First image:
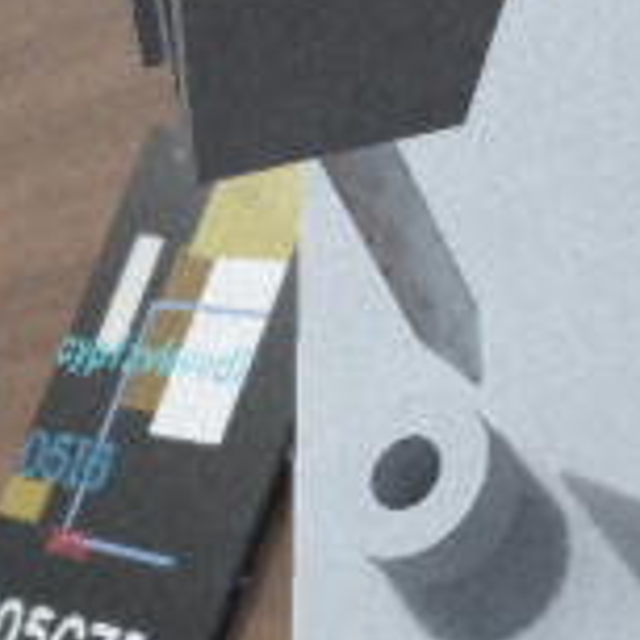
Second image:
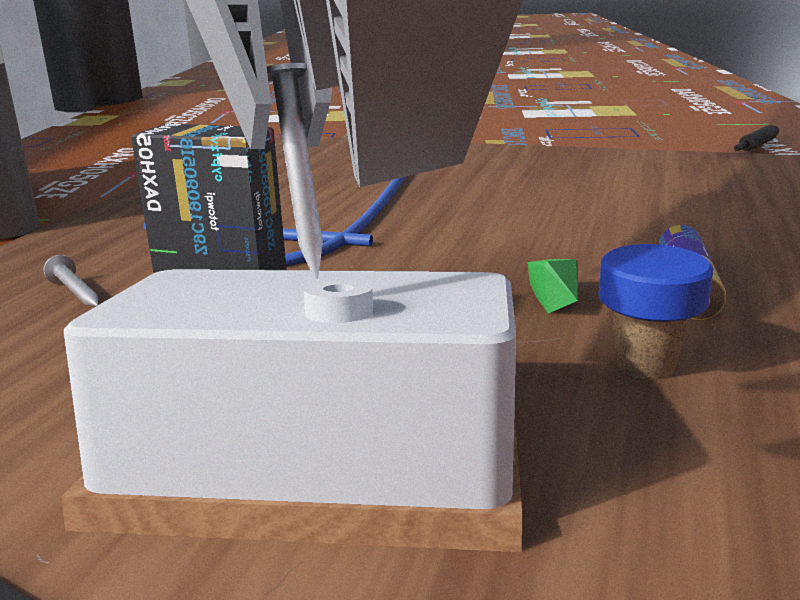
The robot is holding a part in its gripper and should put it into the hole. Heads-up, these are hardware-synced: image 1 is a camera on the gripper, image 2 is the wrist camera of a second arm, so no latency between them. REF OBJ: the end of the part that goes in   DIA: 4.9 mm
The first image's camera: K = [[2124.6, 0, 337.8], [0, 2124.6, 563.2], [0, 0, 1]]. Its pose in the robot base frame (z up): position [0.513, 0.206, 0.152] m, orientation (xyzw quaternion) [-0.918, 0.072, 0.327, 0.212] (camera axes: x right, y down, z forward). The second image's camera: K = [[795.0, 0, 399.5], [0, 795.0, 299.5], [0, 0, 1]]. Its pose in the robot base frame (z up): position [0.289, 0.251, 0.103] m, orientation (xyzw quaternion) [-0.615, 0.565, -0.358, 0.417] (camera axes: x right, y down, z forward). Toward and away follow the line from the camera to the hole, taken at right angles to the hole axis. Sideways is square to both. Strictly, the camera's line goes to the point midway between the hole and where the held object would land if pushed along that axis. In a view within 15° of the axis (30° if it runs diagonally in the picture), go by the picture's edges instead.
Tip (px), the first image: (478, 381)
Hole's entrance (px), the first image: (405, 472)
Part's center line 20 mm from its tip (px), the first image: (381, 197)
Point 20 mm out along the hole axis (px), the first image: (254, 347)
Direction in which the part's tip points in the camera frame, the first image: [0.37, 0.54, 0.76]
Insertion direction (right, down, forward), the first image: [0.52, 0.38, 0.77]
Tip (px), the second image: (316, 278)
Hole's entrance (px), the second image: (338, 288)
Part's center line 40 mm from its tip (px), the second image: (285, 81)
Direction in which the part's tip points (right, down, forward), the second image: [0.15, 0.99, 0.09]
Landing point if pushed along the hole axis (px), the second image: (316, 280)
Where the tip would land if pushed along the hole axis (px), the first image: (480, 383)
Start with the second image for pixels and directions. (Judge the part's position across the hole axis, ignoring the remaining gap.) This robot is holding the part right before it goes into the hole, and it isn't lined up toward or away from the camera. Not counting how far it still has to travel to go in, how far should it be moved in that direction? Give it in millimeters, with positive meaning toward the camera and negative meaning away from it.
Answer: +7.2 mm
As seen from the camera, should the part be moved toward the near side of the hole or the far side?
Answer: near
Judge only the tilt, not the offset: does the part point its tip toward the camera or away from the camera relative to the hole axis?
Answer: Toward
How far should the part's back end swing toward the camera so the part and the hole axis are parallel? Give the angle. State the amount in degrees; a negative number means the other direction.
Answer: 11
